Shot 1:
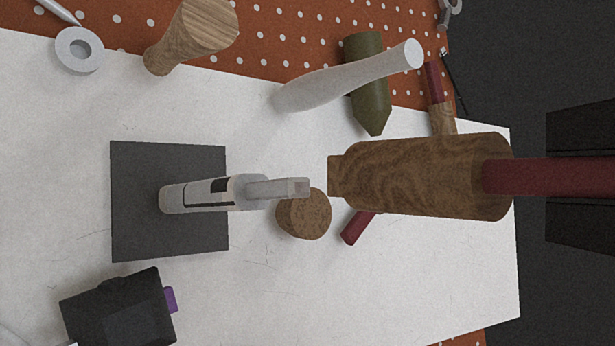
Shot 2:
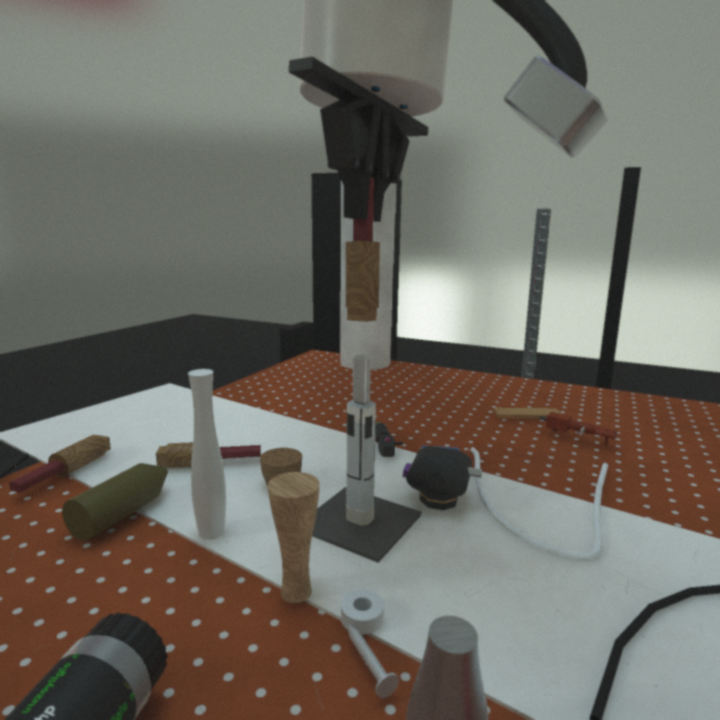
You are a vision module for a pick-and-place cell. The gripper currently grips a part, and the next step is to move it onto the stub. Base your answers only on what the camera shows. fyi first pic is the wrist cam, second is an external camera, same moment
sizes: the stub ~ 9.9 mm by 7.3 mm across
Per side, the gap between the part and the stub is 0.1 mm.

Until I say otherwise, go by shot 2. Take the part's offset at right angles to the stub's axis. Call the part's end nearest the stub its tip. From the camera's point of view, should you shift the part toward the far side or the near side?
The far side

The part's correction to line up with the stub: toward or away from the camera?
Away

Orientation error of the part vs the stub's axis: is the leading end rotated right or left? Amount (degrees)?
0 degrees

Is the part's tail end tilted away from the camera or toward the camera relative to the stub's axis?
away

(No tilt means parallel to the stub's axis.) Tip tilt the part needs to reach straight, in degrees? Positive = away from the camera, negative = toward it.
+5°
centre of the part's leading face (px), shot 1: (344, 176)
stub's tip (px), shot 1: (302, 187)
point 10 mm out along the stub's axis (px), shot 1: (320, 185)
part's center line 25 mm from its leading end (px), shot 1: (410, 176)
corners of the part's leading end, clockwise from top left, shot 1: (326, 155), (360, 156), (360, 195), (326, 196)
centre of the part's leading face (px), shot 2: (361, 320)
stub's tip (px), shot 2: (361, 354)
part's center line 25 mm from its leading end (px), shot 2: (362, 280)
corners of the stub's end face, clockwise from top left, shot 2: (355, 354), (359, 353), (368, 355), (364, 356)
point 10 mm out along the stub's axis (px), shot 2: (362, 339)
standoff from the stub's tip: 23.0 mm
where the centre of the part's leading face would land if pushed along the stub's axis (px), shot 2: (361, 355)
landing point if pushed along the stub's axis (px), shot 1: (299, 181)
